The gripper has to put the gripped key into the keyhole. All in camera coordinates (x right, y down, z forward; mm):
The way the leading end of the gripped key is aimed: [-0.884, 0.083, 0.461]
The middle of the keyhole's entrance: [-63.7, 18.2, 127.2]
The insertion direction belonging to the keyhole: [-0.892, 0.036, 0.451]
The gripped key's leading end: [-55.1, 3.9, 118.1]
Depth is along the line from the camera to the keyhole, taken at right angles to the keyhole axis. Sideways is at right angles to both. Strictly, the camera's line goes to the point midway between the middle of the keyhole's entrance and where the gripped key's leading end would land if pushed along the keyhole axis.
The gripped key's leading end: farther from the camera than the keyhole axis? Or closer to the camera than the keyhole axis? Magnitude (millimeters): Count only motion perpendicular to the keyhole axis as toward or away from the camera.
closer, 5 mm
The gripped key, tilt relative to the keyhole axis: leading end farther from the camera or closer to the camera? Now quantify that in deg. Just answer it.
farther, 1°
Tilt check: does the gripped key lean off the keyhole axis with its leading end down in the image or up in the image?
down
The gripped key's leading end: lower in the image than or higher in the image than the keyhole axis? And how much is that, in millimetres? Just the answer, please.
higher, 13 mm
